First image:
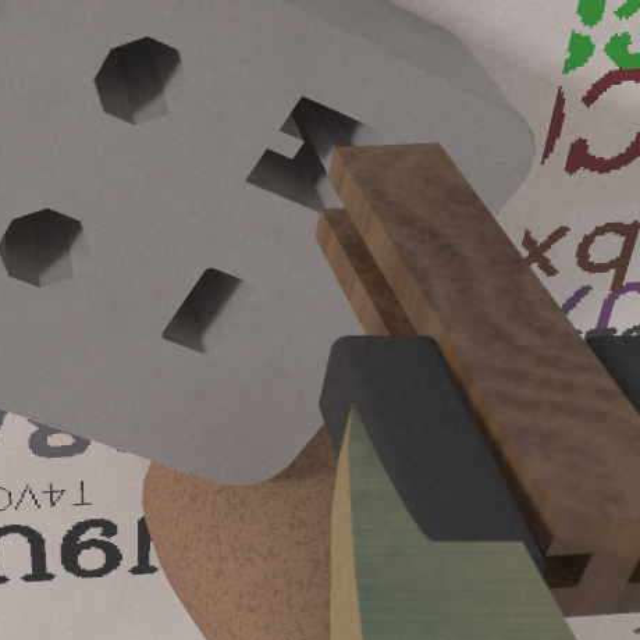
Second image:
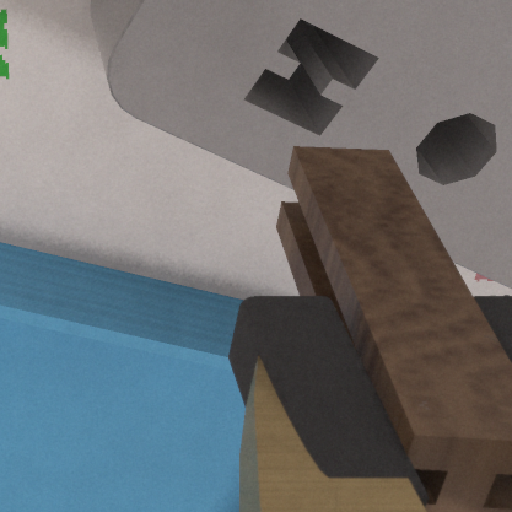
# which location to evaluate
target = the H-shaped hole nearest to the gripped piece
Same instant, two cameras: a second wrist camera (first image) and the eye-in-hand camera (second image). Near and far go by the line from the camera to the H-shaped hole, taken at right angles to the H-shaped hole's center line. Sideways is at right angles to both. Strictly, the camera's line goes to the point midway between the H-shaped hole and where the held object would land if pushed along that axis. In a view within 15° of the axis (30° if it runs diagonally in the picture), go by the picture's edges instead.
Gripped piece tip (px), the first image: (375, 191)
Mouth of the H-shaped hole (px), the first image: (316, 158)
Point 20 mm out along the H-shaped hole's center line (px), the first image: (358, 245)
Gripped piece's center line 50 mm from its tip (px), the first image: (583, 526)
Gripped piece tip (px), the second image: (330, 189)
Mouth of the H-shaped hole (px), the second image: (310, 79)
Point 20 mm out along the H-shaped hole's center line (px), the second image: (352, 148)
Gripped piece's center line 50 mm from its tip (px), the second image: (450, 455)
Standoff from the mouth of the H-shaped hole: 1.89 cm
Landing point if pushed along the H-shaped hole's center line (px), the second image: (294, 121)
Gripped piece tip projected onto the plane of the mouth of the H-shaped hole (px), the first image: (332, 112)

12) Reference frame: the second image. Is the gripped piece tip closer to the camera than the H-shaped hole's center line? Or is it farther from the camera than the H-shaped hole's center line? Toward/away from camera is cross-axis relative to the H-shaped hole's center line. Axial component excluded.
Farther

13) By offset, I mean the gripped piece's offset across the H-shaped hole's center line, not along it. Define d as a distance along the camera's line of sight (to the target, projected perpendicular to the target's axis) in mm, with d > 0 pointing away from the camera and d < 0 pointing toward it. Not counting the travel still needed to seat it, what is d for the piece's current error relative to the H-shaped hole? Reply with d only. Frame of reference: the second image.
4.5

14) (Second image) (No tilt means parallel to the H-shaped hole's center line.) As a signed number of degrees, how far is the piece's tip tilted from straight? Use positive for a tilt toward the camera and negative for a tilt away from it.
-3.6°

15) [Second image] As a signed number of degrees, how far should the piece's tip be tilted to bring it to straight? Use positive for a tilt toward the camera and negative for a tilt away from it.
+3.6°

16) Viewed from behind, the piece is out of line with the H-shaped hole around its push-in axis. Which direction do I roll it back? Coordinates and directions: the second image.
Clockwise

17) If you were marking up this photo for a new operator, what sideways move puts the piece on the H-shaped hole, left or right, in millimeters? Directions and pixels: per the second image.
Right, 4.5 mm

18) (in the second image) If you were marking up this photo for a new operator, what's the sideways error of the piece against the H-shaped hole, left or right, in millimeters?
Left, 4.5 mm

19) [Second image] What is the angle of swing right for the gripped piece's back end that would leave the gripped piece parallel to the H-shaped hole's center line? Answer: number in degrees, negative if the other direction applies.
1.9

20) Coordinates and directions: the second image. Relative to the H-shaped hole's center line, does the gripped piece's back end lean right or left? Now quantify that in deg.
Left, 1.9 deg

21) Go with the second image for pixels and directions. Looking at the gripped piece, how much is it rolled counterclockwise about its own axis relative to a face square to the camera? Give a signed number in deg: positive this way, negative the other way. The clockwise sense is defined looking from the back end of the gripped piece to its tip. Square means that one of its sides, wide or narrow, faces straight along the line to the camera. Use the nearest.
-31.6

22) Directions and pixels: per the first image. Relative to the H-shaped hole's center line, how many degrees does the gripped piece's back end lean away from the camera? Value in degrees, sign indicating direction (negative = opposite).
3.5
